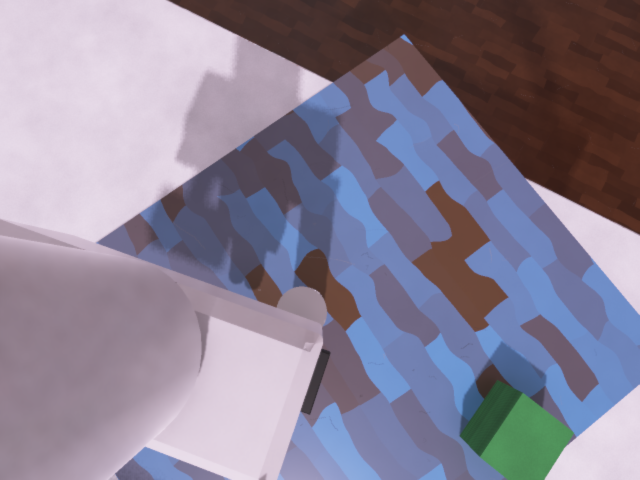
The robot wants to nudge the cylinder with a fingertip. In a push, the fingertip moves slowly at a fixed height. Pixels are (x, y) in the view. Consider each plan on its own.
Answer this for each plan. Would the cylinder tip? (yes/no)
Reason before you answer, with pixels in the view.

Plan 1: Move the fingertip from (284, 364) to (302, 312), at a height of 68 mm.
Center of mass: (305, 307)
The push is 68 mm up, and the edge of the base is 12 mm past the center of mass.
Tipping takes table friction over about 0.2, and most tables have more.
Answer: yes

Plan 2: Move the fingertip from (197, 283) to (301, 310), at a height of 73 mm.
Center of mass: (305, 307)
The push is 73 mm up, and the edge of the base is 12 mm past the center of mass.
Tipping takes table friction over about 0.2, and most tables have more.
Answer: yes
